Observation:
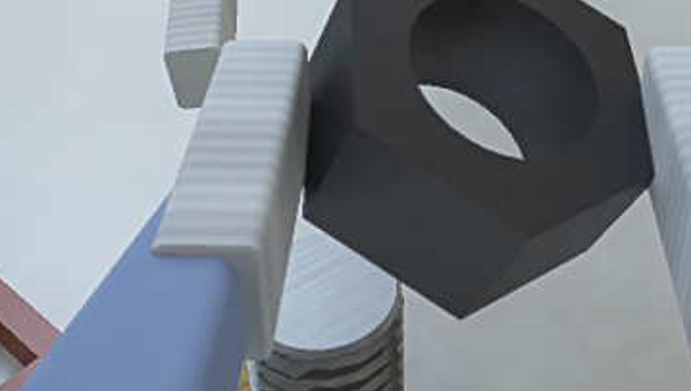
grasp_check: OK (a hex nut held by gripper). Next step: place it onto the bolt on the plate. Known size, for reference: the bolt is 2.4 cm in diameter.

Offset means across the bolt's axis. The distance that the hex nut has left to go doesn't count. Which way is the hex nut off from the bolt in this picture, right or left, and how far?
Right, 17 mm
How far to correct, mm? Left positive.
17 mm
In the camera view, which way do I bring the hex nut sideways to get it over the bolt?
To the left
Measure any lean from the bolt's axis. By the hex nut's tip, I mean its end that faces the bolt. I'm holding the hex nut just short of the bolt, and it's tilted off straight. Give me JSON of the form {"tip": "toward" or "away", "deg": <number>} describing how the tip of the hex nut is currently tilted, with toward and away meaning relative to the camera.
{"tip": "away", "deg": 15.9}
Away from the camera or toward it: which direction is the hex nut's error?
Toward the camera.
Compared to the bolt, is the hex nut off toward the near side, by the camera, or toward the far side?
Toward the near side, 2 mm.
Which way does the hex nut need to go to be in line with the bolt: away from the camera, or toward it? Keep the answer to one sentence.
It needs to go away from the camera.
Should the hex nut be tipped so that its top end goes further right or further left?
left
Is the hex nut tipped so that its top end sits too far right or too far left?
right
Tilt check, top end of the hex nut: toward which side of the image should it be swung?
Left
